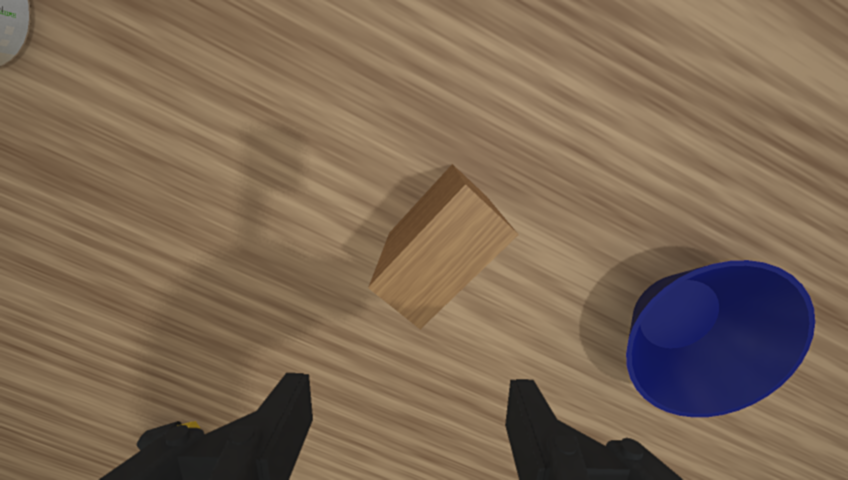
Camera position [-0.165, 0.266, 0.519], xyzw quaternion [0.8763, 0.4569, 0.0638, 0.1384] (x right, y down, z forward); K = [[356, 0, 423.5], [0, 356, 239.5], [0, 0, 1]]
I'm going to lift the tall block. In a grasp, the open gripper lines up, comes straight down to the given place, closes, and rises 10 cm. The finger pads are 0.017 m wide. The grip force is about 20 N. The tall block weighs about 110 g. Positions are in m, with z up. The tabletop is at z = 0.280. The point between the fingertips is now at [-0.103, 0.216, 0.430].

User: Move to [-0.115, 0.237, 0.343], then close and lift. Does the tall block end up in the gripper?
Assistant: Yes
